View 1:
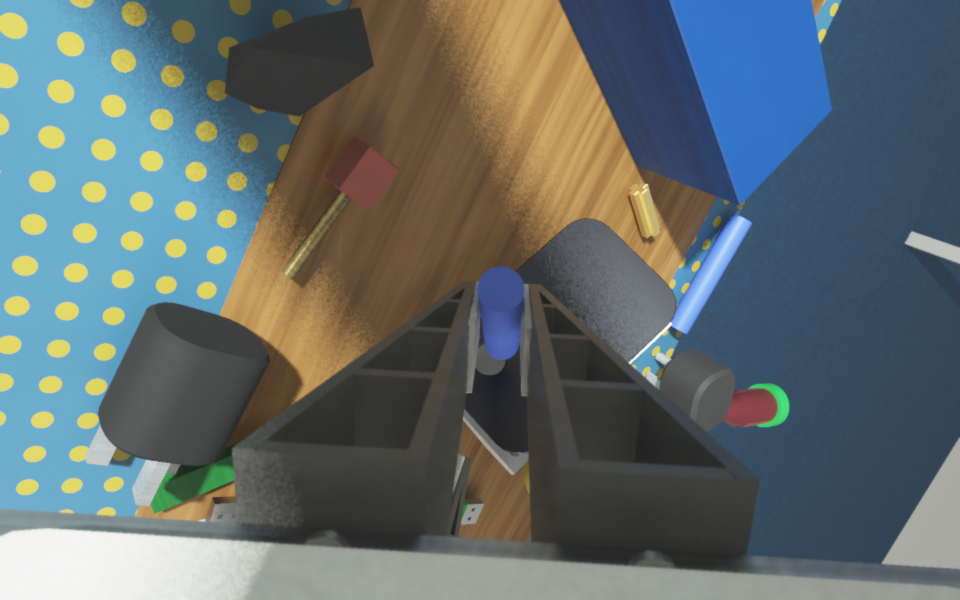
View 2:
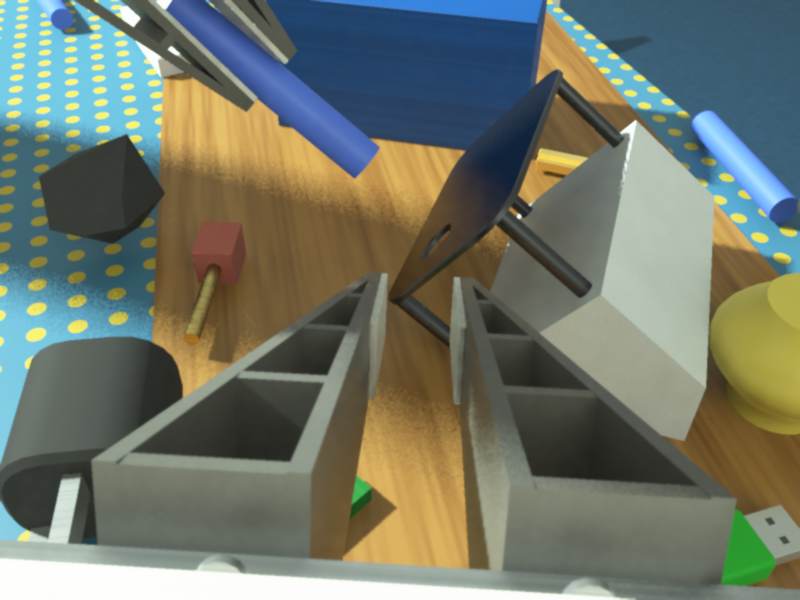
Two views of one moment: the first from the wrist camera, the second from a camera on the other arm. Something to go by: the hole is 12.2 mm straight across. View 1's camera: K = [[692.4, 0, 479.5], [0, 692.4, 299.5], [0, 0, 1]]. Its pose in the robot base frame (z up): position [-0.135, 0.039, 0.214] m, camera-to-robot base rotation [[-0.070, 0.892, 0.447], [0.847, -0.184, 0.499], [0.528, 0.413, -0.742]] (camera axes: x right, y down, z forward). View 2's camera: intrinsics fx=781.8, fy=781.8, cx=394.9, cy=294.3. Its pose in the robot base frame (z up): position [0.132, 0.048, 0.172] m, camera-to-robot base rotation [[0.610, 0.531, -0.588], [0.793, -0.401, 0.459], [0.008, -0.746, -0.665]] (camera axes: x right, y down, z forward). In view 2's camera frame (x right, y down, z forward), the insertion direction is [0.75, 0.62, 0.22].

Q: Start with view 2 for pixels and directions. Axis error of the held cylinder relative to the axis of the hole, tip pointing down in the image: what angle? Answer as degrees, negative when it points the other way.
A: -1.0
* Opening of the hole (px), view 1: x=489, y=358
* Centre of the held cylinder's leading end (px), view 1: x=501, y=342
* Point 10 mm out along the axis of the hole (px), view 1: x=489, y=353
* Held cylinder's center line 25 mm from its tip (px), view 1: x=501, y=326
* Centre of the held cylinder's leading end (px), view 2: x=366, y=162
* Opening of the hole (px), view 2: x=436, y=241
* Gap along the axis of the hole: 29.4 mm
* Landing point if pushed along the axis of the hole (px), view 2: x=444, y=230
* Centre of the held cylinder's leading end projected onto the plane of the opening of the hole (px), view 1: x=500, y=358
